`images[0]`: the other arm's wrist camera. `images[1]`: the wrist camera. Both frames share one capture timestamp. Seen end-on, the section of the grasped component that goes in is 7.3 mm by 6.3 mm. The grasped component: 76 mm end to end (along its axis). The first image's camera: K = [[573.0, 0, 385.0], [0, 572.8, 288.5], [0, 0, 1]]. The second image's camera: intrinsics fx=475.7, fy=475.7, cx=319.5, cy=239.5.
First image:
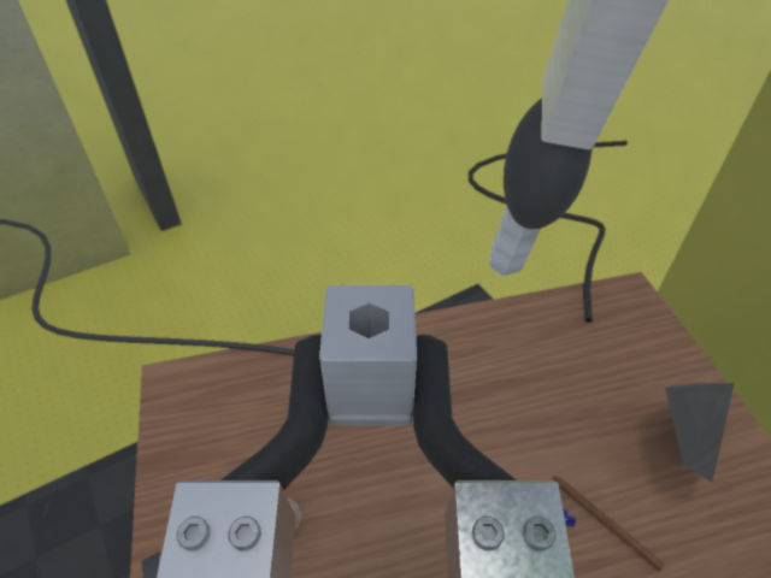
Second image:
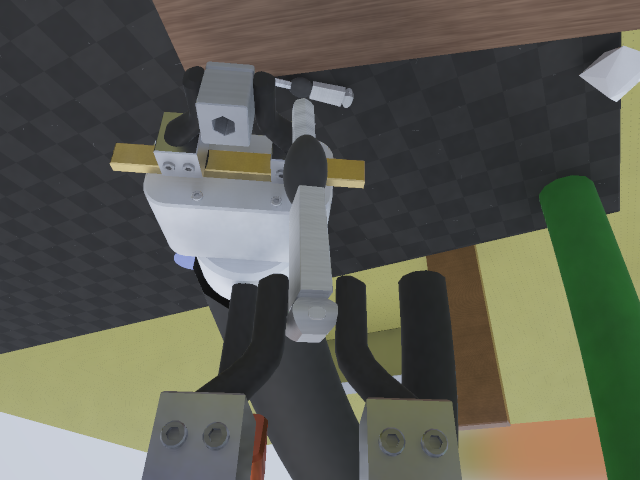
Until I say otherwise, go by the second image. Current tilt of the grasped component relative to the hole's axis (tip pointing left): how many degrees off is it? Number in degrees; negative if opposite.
6
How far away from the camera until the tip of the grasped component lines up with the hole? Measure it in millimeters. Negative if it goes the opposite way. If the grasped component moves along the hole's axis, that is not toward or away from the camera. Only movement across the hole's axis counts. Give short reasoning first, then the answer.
The second image: tip at (302, 104), hole at (223, 126)
The first image: tip at (504, 265), hole at (369, 319)
Let g be the gap along the axis, d the offset away from the second image's camera, and s the offset to the right in the second image
s ≈ 24.2 mm
In the second image it looks -12.9 mm out along the axis: 0.69 g + 0.72 d - 0.08 s = -12.9
In the first image it looks 9.7 mm out along the axis: 0.64 g - 0.75 d - 0.14 s = 9.7
Solving: g = 1.2 mm, d = -16.4 mm
Final answer: 16.4
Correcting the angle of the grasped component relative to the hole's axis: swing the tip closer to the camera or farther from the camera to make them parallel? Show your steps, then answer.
Tip at (302, 104)
50 mm back along its center line: (307, 244)
If it were straight, that would be at (292, 231)
The difference has a component of 12.9 px farther from the camera
At about 2.23 px/mm, that's 12.9 / 2.23 = 5.8 mm
Its tail end leans asin(5.8 / 50) = 7° that way, so its tip points closer to the camera
Final answer: Farther
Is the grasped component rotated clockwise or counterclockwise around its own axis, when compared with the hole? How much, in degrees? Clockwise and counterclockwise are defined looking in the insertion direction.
Clockwise, 9°
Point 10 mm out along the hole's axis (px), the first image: (367, 281)
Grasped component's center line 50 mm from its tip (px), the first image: (603, 20)
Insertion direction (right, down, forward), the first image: [0.00, 0.68, 0.73]
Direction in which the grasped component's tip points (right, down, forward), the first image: [-0.08, 0.58, 0.81]
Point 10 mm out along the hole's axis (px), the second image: (219, 147)
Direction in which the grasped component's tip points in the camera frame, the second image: [-0.04, -0.89, 0.46]
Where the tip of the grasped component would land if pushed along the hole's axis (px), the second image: (302, 101)
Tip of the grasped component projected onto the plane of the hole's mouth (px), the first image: (503, 269)
